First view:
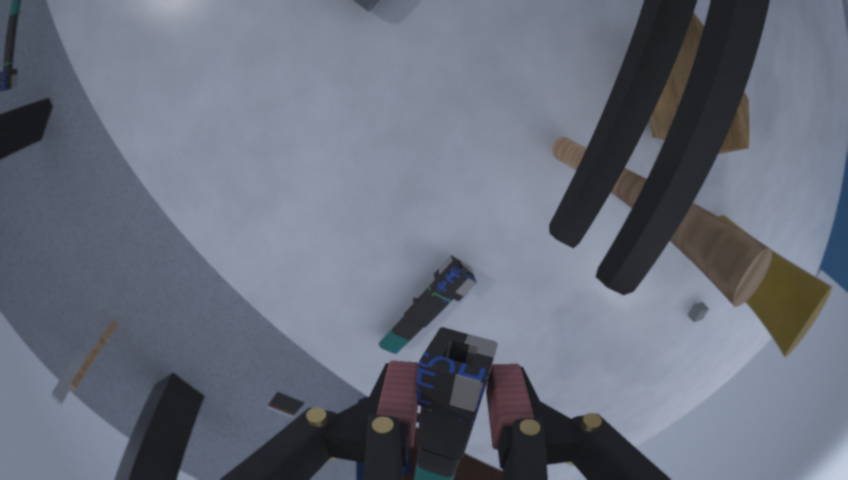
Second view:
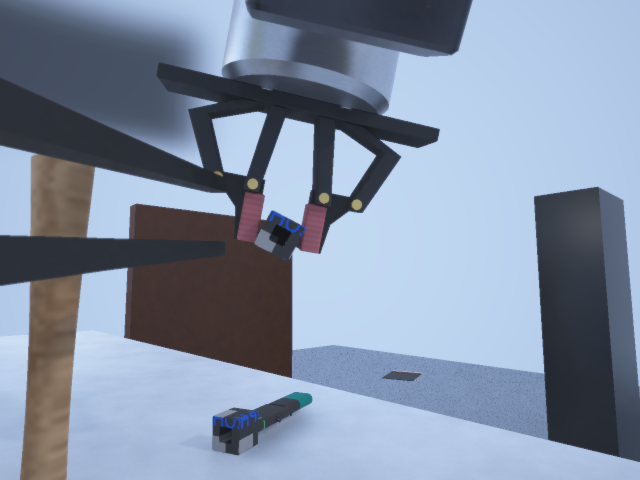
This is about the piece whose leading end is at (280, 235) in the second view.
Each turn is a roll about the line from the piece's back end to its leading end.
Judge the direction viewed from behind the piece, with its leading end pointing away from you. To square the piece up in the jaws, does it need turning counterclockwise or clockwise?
clockwise
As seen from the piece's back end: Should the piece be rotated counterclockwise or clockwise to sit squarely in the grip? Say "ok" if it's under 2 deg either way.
clockwise
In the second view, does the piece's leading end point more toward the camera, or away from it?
toward
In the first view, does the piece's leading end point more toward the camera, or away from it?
toward
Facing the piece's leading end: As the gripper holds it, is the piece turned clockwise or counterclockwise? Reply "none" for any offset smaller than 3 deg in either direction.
clockwise
